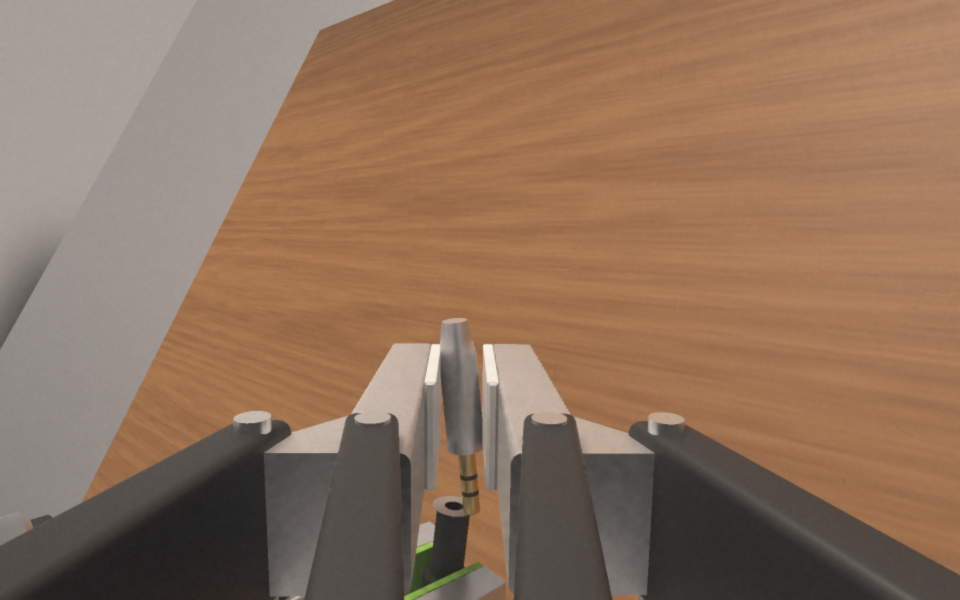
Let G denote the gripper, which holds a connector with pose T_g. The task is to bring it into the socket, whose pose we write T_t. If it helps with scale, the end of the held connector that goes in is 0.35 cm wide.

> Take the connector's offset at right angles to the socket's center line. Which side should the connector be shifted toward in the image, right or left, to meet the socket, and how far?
Left, 3.8 mm
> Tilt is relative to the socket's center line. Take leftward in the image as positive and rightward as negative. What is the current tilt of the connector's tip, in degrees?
-11°
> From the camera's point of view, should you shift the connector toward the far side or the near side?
The far side
